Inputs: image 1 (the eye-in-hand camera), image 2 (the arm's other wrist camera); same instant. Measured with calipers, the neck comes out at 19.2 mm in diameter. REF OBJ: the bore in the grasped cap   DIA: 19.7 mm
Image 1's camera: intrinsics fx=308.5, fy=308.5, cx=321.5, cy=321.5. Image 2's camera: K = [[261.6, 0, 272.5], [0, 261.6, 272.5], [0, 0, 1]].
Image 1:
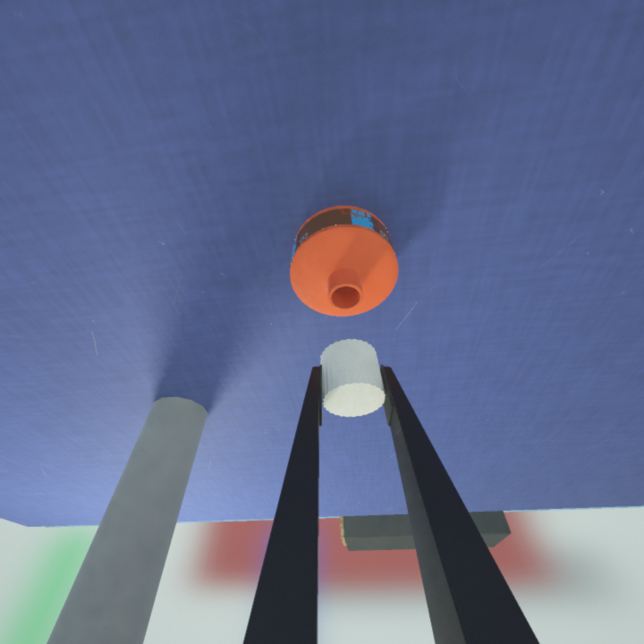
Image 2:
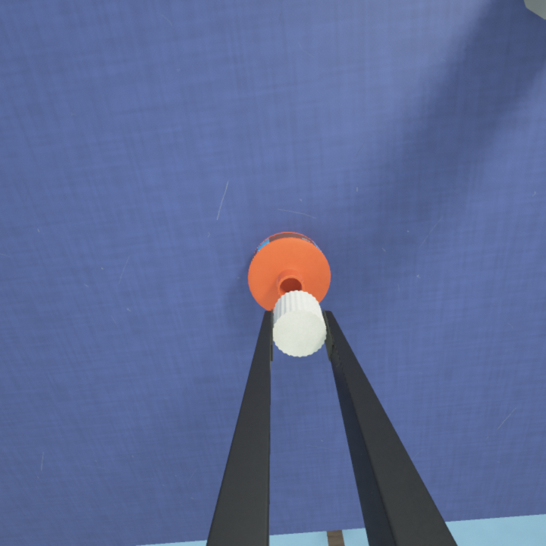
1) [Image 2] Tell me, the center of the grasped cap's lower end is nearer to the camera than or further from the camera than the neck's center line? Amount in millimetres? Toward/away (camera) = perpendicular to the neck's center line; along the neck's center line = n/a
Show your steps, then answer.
Image 2: leading end at (297, 311), neck at (290, 288)
Image 1: leading end at (348, 357), neck at (345, 297)
Let g be the gap along the axis, d the offset away from image 2's camera, and s the offset to the right in image 2
s ≈ 1.2 mm
In image 2 it looks 13.1 mm out along the axis: 0.39 g + 0.92 d - 0.01 s = 13.1
In image 1 it looks 27.2 mm out along the axis: 0.64 g - 0.76 d + 0.05 s = 27.2
Solving: g = 39.5 mm, d = -2.5 mm
=> nearer, 2.5 mm
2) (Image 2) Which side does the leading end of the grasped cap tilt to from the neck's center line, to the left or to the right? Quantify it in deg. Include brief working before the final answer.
Leading end at (297, 311)
20 mm back along its center line: (299, 331)
If it were straight, that would be at (300, 331)
The difference has a component of 1.7 px to the left
At about 2.11 px/mm, that's 1.7 / 2.11 = 0.8 mm
Its rear end leans asin(0.8 / 20) = 2° that way, so its leading end points to the right
=> right, 2 degrees
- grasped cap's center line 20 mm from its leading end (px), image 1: (353, 396)
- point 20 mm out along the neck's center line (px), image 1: (347, 323)
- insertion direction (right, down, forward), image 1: [0.00, -0.70, 0.72]
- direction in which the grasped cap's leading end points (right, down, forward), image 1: [-0.04, -0.70, 0.72]
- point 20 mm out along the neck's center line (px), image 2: (292, 300)
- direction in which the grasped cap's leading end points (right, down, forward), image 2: [0.04, -0.33, 0.94]
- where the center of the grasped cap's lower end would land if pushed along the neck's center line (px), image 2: (292, 285)
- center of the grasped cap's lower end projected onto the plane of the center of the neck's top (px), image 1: (344, 301)
